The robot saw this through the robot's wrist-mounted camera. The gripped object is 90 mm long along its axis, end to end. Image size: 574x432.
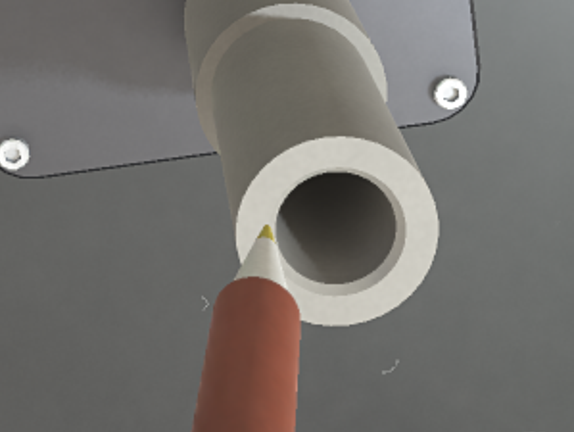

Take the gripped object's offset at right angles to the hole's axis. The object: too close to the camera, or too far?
Too close
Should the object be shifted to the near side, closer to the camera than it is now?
No
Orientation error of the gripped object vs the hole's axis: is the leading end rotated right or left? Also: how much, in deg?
9 degrees right
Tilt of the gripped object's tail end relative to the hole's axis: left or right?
Left
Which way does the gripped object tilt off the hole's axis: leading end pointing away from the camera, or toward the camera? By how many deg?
3 degrees away
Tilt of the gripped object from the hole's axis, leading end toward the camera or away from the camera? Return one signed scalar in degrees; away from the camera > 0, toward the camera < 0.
+3
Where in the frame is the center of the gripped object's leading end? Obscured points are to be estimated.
[267, 228]
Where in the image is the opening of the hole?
[337, 232]
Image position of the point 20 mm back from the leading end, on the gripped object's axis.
[253, 341]
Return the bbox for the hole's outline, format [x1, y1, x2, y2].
[276, 175, 397, 288]
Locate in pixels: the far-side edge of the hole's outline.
[352, 286]
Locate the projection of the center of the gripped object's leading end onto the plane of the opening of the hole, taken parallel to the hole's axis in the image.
[256, 180]
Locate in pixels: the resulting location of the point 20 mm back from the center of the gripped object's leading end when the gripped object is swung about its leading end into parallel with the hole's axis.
[294, 347]
